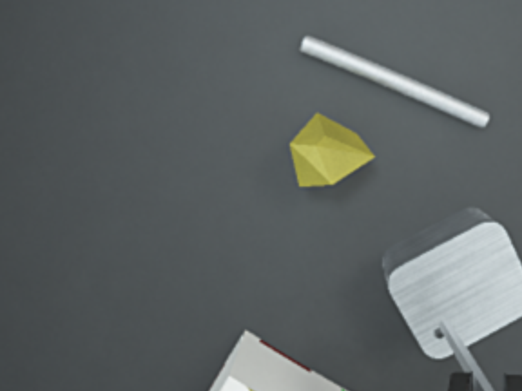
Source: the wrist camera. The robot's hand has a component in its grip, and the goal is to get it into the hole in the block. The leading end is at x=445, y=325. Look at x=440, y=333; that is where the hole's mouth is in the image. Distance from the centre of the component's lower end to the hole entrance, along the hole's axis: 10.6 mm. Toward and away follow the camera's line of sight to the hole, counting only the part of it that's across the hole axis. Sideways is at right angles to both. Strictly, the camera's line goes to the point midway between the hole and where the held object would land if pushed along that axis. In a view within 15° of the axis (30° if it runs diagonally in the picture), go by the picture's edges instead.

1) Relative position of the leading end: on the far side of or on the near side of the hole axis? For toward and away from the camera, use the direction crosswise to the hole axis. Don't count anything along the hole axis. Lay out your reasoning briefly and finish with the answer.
Leading end at x=445, y=325, hole at x=440, y=333
Gap along the axis ≈ 10.6 mm
Pushed straight in, it lands at x=439, y=313
Its miss has a component of 18.2 px to the near side
Scale that way ≈ 2.64 px/mm
Offset = 18.2 / 2.64 = 6.9 mm
Answer: near side
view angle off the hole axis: 25°
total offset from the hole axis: 7.4 mm
